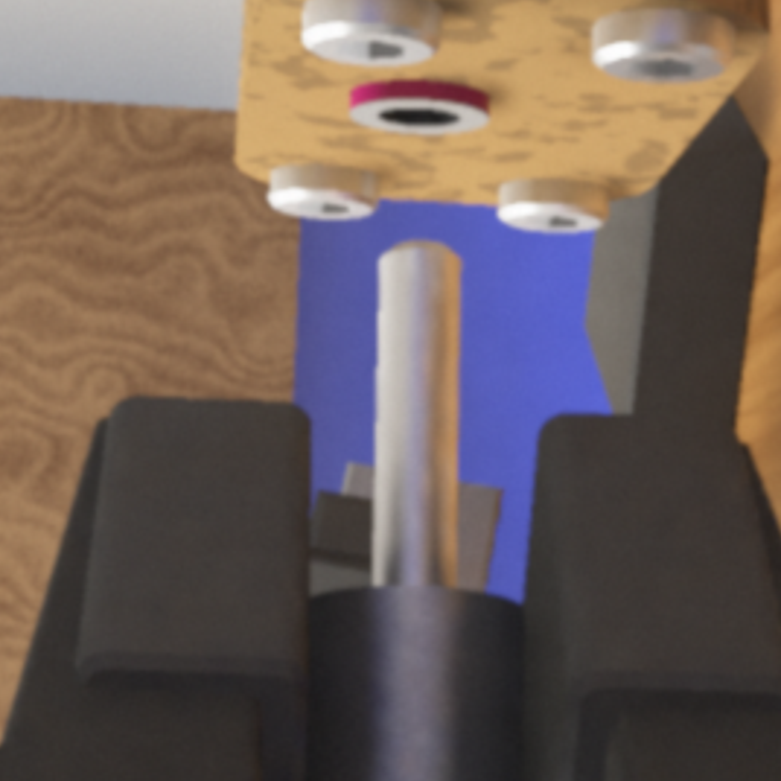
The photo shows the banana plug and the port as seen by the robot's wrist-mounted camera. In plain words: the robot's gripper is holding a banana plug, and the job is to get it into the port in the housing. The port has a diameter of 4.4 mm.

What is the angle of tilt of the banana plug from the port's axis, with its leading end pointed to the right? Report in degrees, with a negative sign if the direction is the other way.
-1
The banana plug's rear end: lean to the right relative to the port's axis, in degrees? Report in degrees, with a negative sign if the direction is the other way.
1
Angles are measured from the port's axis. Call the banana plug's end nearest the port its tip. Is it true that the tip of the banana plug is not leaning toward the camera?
Yes
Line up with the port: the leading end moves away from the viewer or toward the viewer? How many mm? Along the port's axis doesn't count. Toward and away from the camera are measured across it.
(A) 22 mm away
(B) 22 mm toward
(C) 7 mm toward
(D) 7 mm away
D
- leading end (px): (421, 249)
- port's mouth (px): (419, 116)
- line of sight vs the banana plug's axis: 72 degrees
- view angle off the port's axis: 76 degrees
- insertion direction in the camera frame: [0.05, -0.98, 0.19]
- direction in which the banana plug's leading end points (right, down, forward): [0.03, -0.95, 0.31]
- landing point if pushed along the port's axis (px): (428, 85)
